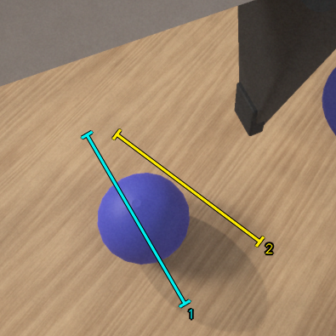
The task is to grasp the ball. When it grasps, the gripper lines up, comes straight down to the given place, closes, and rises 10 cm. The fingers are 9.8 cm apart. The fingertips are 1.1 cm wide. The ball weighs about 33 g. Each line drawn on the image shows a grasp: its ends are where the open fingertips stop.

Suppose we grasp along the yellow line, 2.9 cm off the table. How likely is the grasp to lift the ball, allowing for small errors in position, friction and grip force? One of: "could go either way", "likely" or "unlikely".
unlikely
